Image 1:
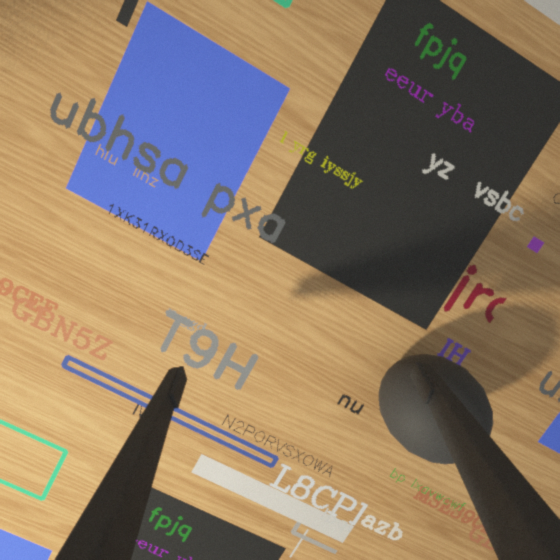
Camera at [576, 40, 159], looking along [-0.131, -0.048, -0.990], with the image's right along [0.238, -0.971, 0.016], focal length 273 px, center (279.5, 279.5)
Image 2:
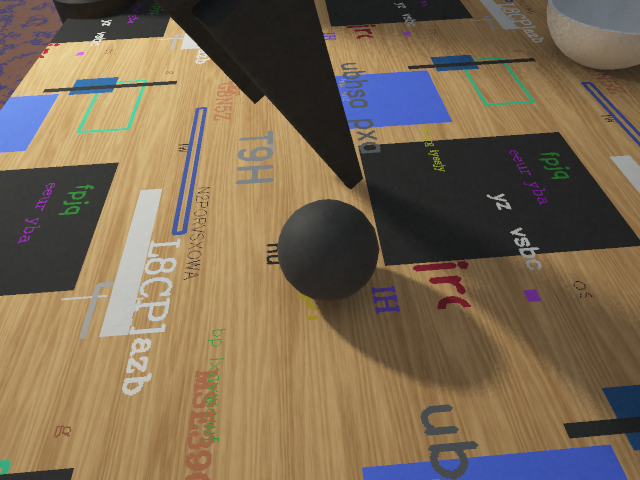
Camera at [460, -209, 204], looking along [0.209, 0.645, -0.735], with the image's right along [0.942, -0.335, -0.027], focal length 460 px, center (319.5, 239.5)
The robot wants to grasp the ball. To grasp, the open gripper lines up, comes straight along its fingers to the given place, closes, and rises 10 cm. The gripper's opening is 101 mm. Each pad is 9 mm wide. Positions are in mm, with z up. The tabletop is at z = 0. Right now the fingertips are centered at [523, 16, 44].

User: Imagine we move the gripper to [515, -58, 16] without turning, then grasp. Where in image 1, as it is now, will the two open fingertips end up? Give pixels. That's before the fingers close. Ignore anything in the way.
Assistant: [328, 389] and [505, 386]

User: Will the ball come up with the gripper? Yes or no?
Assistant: Yes

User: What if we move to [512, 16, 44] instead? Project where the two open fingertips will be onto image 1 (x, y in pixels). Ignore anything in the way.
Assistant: [180, 395] and [404, 391]

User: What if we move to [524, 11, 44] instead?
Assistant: [197, 372] and [422, 368]

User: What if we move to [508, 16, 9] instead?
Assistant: [199, 367] and [373, 364]
